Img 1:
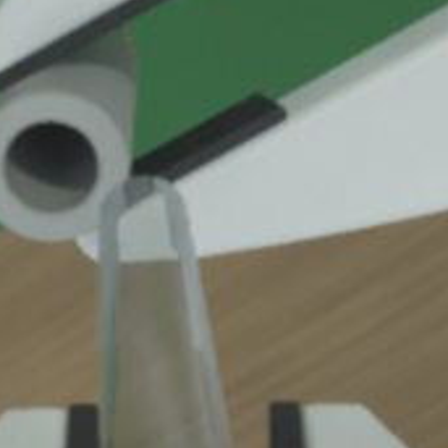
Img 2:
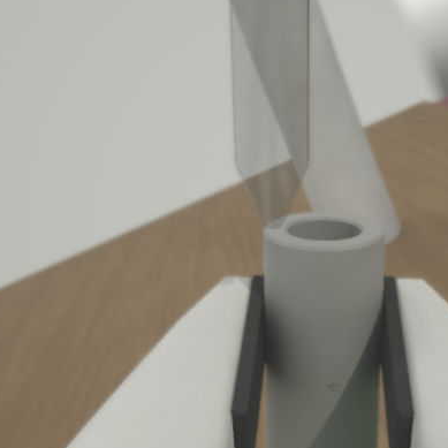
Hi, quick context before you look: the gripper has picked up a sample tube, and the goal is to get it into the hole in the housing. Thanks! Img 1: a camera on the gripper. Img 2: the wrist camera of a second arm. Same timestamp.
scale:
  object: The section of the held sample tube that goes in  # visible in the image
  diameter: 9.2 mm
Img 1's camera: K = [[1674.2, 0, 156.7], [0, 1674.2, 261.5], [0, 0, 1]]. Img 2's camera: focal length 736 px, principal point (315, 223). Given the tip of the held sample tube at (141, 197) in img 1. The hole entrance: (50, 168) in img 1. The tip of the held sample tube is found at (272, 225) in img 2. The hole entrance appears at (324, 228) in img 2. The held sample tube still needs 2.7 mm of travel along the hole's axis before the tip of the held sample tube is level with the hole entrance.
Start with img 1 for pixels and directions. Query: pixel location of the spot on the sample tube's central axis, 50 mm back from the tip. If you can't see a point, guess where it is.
(158, 376)
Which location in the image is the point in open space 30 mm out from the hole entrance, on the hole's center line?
(27, 263)
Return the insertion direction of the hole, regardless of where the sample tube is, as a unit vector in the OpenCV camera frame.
[0.01, -0.34, 0.94]
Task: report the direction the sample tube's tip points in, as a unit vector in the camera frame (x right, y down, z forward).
[-0.03, -0.31, 0.95]
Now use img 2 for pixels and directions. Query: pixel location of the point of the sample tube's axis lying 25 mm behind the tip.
(269, 21)
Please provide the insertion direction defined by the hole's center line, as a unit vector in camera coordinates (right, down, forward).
[-0.01, 0.96, 0.30]
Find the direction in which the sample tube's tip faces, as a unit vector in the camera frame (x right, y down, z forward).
[-0.01, 0.94, 0.34]
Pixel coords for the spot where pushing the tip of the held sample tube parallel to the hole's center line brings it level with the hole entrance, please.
(273, 245)
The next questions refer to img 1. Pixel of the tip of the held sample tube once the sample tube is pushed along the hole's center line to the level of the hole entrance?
(142, 189)
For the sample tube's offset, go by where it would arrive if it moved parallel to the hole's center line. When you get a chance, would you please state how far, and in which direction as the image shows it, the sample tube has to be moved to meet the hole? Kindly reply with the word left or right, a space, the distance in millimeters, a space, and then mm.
left 10 mm
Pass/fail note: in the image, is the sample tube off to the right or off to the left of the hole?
Off to the right
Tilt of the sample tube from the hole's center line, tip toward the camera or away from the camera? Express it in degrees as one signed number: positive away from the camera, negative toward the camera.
+1.7
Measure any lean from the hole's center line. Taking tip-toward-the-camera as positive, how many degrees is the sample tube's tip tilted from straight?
-1.7 degrees
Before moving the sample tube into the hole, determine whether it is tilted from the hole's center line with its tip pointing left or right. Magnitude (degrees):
left, 2.3 deg
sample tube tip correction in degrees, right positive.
2.3
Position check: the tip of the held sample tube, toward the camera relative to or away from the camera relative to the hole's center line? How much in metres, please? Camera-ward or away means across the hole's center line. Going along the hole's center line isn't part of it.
away, 0.001 m
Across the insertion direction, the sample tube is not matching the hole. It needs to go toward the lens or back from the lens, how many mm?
Toward the lens, 1 mm.
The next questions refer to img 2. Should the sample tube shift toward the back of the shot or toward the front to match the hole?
Toward the back
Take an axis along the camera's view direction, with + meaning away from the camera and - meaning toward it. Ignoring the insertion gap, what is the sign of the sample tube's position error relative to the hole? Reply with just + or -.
-
